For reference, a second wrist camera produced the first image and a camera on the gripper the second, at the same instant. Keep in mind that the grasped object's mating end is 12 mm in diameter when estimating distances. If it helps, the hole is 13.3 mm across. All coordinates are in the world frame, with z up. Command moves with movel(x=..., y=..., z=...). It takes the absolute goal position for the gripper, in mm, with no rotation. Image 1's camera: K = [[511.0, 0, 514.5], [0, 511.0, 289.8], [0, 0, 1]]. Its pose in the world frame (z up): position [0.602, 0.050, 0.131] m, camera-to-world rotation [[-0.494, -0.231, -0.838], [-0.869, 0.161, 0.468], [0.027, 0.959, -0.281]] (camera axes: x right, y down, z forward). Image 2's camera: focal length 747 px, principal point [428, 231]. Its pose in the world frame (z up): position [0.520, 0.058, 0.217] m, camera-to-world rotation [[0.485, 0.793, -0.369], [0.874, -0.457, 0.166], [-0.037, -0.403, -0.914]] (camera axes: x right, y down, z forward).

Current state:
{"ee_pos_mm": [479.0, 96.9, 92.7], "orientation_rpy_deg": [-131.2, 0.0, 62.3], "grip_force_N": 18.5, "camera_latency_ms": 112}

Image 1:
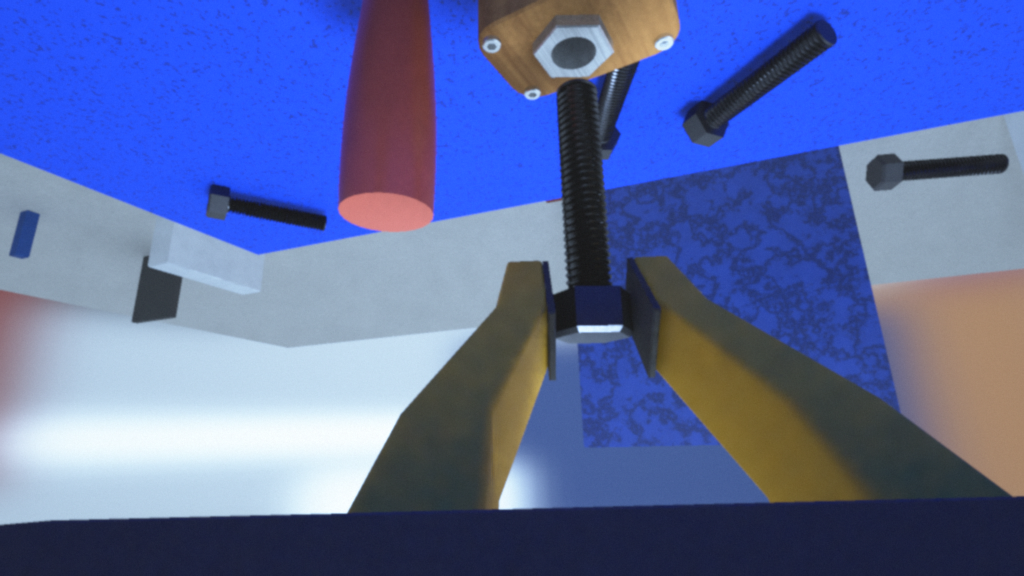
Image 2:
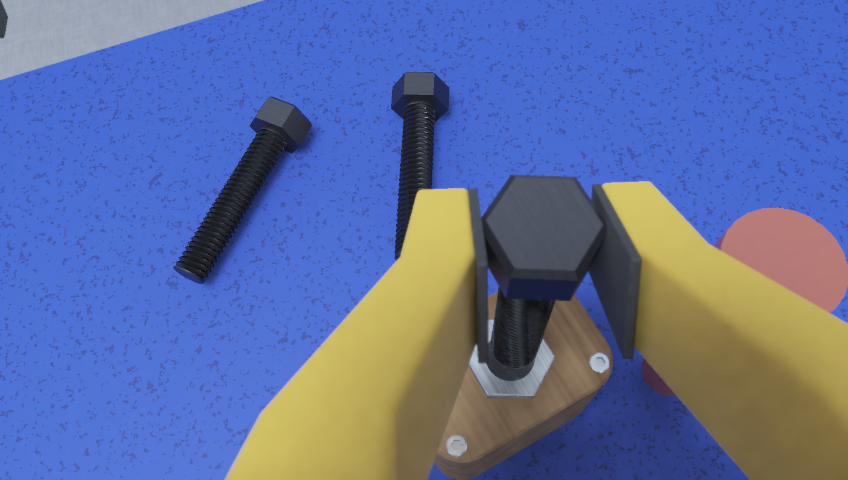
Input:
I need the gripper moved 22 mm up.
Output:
movel(x=479.0, y=96.9, z=114.7)
